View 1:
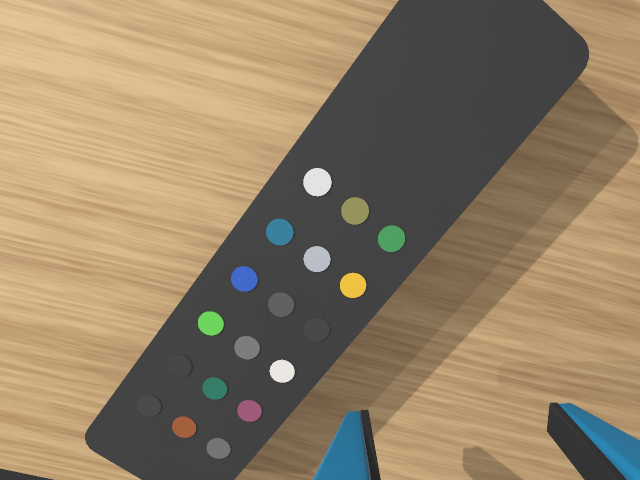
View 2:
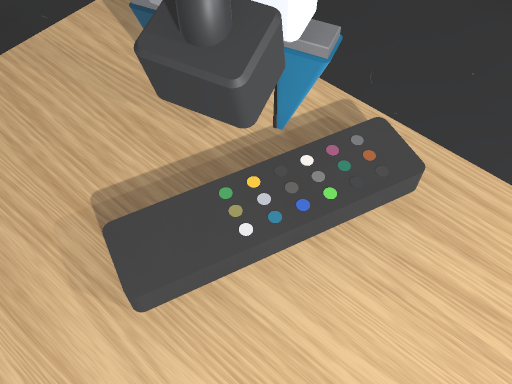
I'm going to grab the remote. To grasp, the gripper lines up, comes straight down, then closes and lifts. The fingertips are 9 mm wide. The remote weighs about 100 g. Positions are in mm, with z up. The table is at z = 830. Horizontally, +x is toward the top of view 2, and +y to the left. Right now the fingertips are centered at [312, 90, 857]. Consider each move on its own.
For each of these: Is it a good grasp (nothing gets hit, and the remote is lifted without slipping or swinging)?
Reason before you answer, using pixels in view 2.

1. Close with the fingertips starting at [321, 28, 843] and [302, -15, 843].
Open fingertips: [343, 115] and [422, 140]
Their height above the table: 13 mm
Way in: clear.
The fingers overlap it by 5 mm from their tips.
They meet a corner or a slope.
That's too steep for friction to hold.
Answer: No

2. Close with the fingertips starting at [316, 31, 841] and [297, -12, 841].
Open fingertips: [338, 123] and [418, 148]
Their height above the table: 11 mm
Way in: clear.
The fingers overlap it by 7 mm from their tips.
They meet a corner or a slope.
That's too steep for friction to hold.
Answer: No
